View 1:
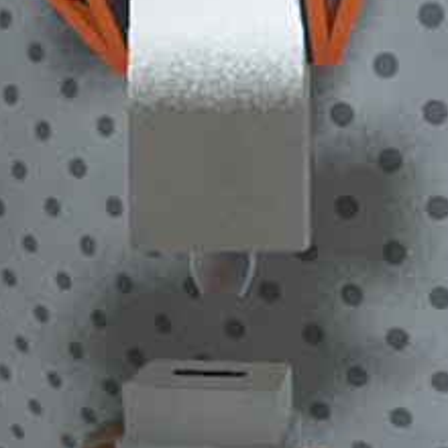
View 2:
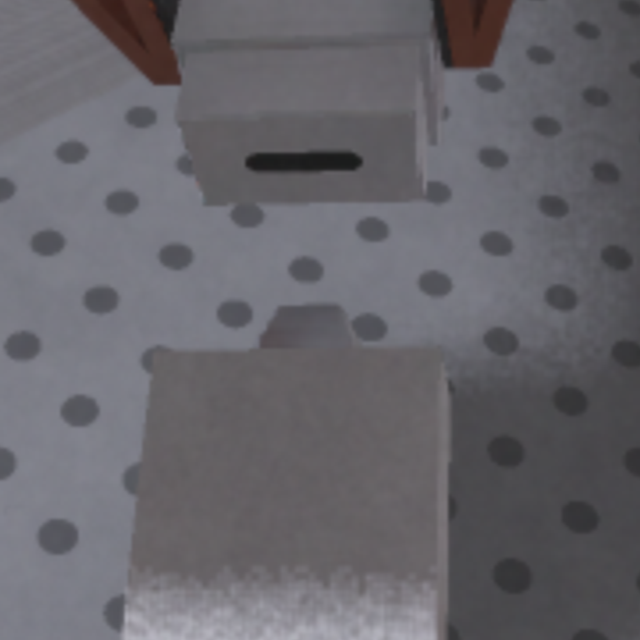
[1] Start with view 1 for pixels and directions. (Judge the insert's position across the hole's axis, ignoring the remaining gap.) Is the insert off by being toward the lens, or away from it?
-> Away from the lens, 11 mm.

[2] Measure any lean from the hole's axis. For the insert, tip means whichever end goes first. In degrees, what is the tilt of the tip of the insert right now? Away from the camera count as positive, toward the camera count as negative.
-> -3°

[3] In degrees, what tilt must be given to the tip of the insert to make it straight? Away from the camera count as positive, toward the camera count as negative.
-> +3°

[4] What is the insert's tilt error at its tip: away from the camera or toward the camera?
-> The tip is off by 3° toward the camera.

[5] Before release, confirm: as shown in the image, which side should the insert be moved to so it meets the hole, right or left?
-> Left
